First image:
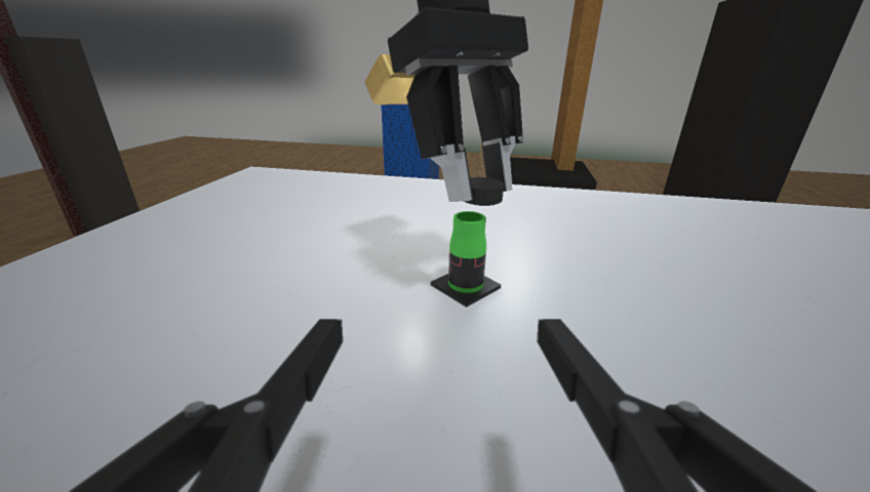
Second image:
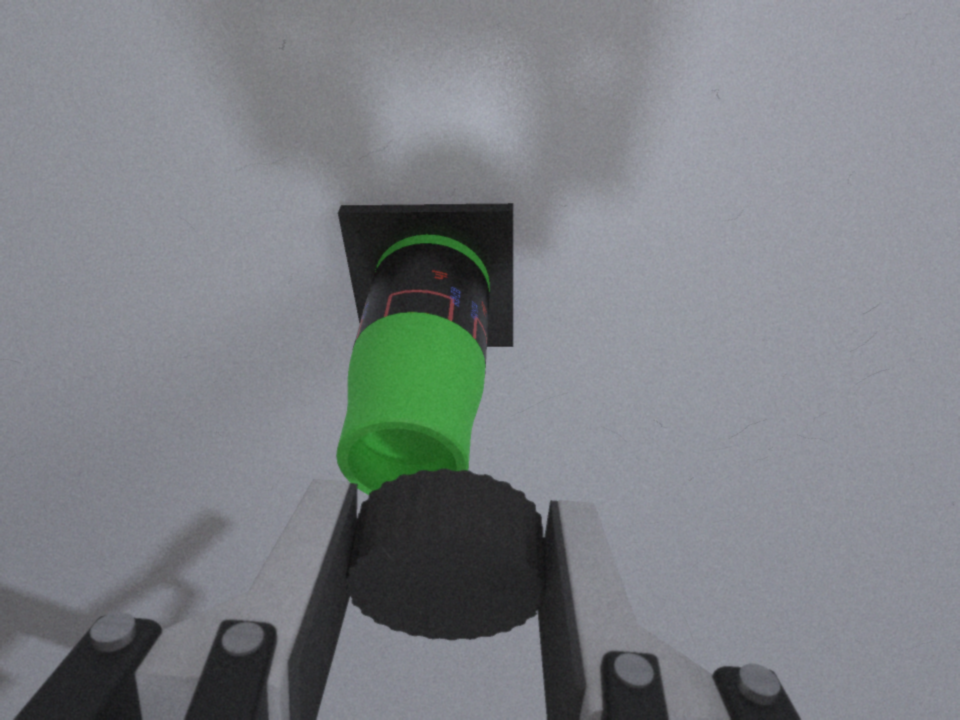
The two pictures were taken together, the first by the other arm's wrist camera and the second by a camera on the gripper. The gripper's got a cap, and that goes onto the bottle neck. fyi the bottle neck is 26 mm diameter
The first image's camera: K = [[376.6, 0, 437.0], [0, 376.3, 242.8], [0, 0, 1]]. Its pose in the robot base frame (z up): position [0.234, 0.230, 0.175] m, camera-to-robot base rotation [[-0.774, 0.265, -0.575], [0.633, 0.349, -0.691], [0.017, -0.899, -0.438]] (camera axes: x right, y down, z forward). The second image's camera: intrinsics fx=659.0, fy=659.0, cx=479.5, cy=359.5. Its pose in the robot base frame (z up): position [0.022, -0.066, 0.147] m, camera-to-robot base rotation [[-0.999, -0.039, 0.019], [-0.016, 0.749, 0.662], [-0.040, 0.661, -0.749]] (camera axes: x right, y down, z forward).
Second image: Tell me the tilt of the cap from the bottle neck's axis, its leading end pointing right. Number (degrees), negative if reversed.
-1
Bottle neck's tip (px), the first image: (469, 216)
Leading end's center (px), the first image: (481, 198)
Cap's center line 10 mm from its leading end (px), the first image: (482, 186)
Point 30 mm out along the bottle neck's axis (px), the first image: (471, 179)
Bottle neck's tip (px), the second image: (402, 465)
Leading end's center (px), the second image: (450, 527)
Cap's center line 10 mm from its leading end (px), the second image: (446, 578)
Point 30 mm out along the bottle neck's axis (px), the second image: (378, 611)
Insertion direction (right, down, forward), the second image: [0.04, -0.66, 0.75]
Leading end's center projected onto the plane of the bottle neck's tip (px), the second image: (455, 471)
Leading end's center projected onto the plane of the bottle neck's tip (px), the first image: (479, 214)

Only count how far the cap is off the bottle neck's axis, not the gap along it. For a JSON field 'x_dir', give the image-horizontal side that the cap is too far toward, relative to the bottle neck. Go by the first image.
right
